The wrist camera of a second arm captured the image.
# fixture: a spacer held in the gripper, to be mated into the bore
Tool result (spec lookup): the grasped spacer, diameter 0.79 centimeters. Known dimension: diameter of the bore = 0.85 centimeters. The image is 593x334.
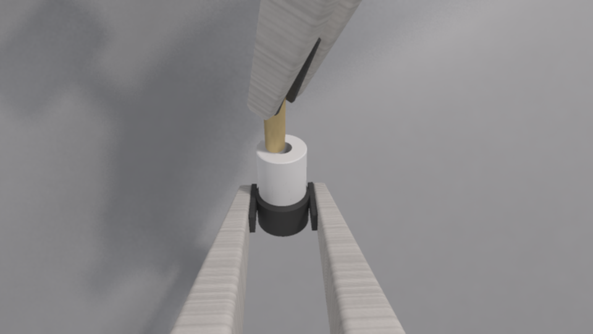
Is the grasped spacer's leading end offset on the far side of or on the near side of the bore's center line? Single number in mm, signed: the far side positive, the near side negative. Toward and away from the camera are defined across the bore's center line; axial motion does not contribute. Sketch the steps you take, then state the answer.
Tip at (275, 145), bore at (281, 147)
Gap along the axis ≈ 1.6 mm
Pushed straight in, it lands at (275, 148)
Its miss has a component of 0.5 px to the near side
Scale that way ≈ 1.44 px/mm
Offset = 0.5 / 1.44 = 0.3 mm
Answer: -0.3
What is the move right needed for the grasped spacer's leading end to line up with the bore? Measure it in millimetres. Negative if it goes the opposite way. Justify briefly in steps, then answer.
Tip at (275, 145), bore at (281, 147)
Gap along the axis ≈ 1.6 mm
Pushed straight in, it lands at (275, 148)
Its miss has a component of 6.2 px left
Scale that way ≈ 2.53 px/mm
Offset = 6.2 / 2.53 = 2.5 mm
Answer: 2.5
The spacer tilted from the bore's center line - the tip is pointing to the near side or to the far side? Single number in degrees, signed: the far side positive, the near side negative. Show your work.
If it were straight, the spacer would be seen about 56° from end-on
It's seen about 40° from end-on
Its tail end leans 56 - 40 = 16° to the near side, so its tip points to the far side
Answer: 16
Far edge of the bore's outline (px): (281, 141)
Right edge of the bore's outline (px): (292, 147)
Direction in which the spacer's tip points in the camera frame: [-0.03, 0.59, 0.81]
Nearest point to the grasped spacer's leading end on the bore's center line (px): (281, 144)
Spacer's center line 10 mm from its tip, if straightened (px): (274, 123)
